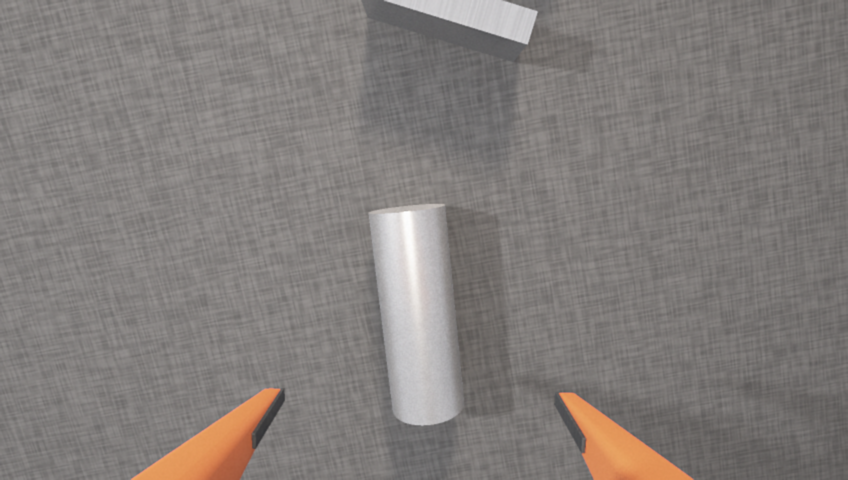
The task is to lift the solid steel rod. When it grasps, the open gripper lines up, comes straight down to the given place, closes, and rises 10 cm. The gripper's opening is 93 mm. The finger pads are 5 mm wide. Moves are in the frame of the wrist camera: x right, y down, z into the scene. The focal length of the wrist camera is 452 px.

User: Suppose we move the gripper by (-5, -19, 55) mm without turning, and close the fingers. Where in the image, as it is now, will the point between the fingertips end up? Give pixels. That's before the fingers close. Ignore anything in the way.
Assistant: (409, 315)

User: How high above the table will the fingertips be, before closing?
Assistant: 37 mm

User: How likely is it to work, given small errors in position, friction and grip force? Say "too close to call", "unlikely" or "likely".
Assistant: unlikely
